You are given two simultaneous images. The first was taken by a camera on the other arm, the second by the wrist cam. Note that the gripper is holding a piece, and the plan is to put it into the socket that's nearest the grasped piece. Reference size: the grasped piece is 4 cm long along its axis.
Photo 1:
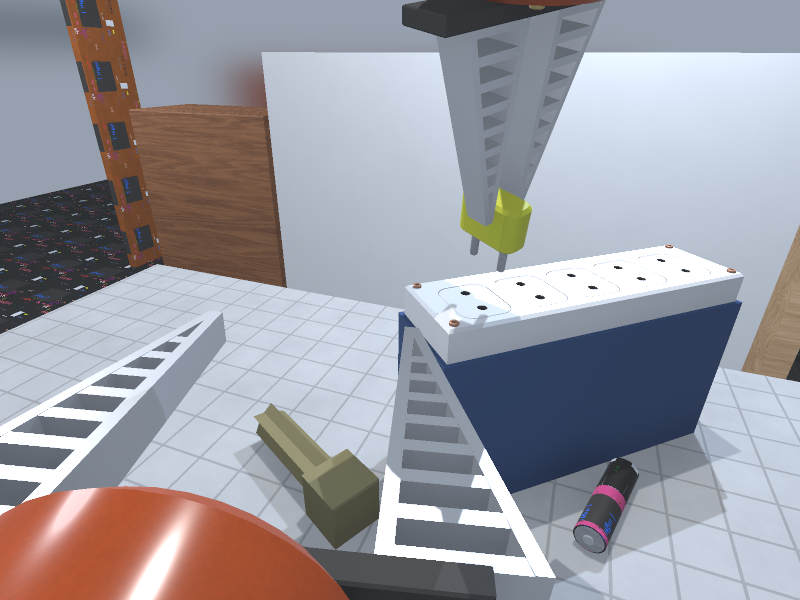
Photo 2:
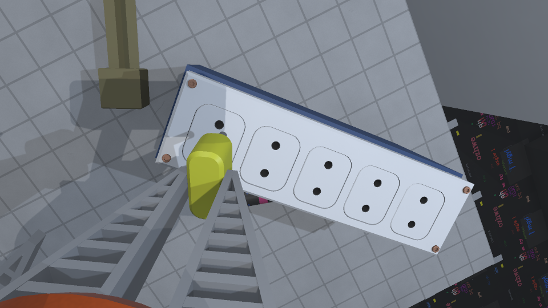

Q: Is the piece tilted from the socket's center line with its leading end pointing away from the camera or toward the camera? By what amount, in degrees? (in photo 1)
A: away, 16°

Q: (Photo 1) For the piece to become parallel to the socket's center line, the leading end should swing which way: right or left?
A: right

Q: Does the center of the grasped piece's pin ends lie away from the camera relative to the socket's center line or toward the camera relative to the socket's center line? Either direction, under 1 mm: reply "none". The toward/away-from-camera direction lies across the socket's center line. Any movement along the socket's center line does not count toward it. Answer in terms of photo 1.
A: away

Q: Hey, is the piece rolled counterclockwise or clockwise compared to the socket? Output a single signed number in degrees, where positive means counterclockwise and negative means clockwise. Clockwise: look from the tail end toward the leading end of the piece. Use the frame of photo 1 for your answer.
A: 19
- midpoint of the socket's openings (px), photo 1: (473,300)
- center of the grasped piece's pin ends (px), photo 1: (486,261)
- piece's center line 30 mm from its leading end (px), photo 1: (494,213)
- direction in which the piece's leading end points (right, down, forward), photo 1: [0.00, 0.73, 0.68]
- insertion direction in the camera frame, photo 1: [-0.01, 0.89, 0.45]
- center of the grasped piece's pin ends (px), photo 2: (223,150)
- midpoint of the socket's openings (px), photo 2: (213,139)
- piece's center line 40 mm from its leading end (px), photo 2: (205,189)
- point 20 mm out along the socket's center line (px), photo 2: (212,146)
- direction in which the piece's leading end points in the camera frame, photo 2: [0.07, -0.44, 0.90]
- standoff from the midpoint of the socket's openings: 21.8 mm
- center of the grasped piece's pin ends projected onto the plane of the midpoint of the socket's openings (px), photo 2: (223,142)
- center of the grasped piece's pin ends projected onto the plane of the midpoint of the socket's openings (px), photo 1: (483,298)

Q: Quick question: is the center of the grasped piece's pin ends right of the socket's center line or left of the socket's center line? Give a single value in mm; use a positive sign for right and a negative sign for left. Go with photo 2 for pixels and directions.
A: 5.8

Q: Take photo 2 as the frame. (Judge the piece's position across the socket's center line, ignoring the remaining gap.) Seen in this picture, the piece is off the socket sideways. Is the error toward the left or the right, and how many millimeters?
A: Toward the right, 5.8 mm

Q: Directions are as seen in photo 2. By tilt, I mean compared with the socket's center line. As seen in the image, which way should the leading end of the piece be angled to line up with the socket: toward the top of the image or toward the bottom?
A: bottom

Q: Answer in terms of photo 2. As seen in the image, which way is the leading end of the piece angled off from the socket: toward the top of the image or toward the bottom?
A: top
